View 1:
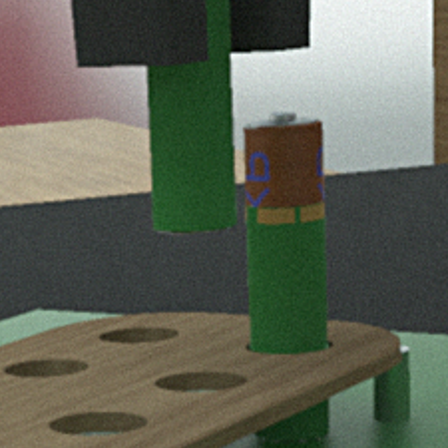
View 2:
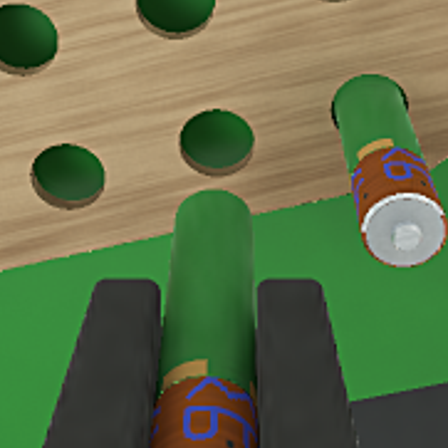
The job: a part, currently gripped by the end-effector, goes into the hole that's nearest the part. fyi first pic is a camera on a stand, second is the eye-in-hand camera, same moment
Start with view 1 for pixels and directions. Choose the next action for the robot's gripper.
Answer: It's lined up and straight, so push it straight in.
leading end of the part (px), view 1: (195, 228)
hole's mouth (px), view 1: (200, 381)
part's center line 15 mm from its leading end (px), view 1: (190, 110)
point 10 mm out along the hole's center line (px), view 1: (197, 306)
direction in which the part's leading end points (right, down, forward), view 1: [0.08, 0.97, 0.21]
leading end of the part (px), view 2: (213, 221)
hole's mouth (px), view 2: (216, 143)
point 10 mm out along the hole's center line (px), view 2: (215, 179)
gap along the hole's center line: 20.1 mm
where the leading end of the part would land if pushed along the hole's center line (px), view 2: (217, 143)
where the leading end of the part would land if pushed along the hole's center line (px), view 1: (200, 381)
